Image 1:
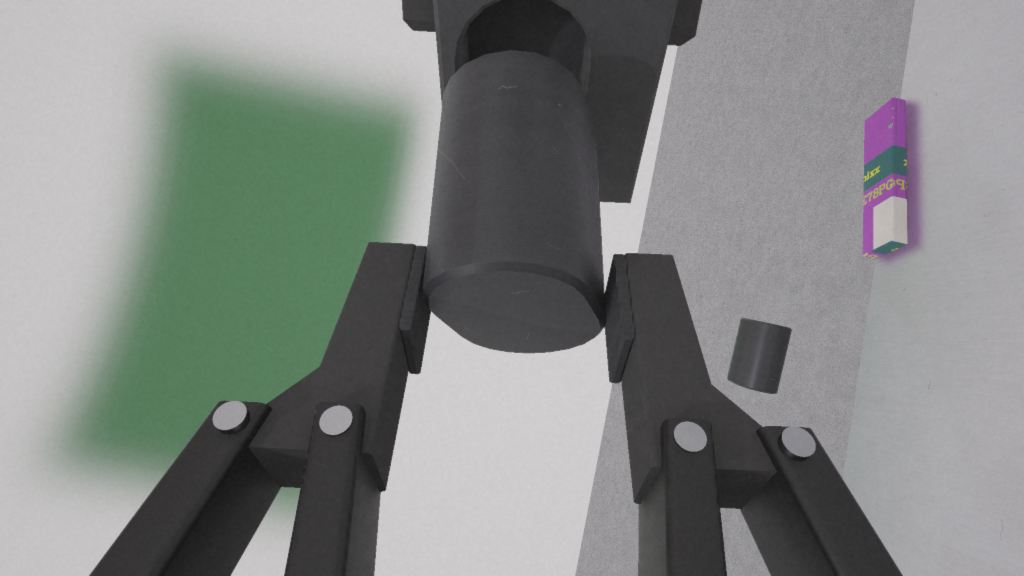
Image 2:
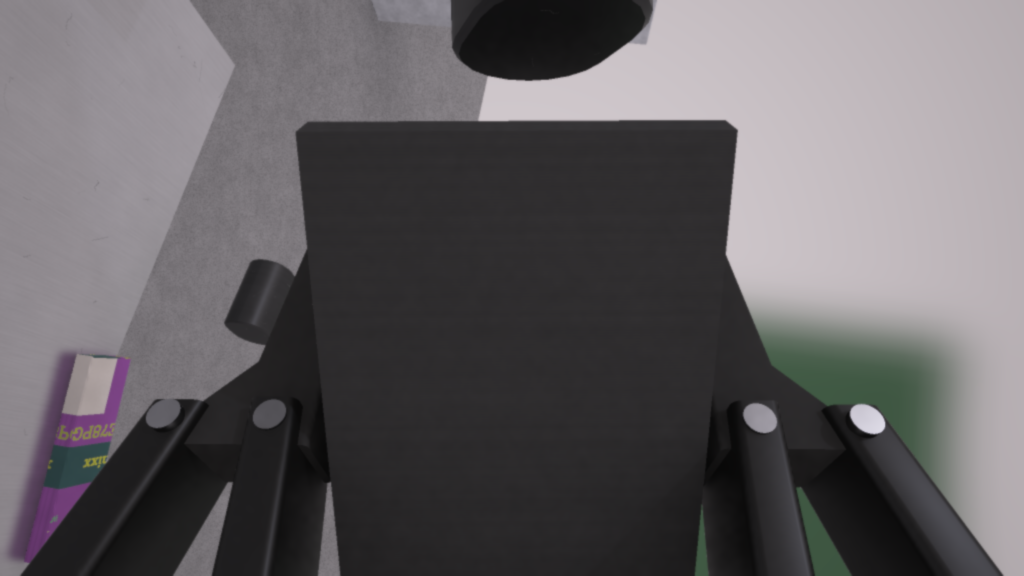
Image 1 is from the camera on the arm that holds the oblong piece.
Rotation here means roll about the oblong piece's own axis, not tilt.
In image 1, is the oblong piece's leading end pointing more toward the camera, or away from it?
away
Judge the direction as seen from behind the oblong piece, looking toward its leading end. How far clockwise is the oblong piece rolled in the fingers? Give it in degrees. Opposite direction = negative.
-21
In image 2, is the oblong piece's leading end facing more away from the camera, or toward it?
toward
